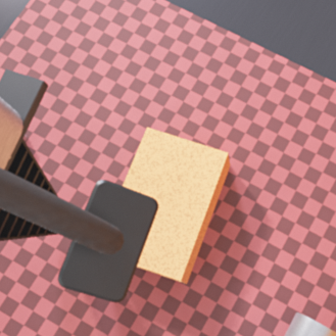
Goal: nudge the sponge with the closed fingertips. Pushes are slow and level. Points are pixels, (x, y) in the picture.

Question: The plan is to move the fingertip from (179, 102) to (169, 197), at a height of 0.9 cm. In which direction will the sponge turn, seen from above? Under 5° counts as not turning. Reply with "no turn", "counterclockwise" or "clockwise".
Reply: no turn
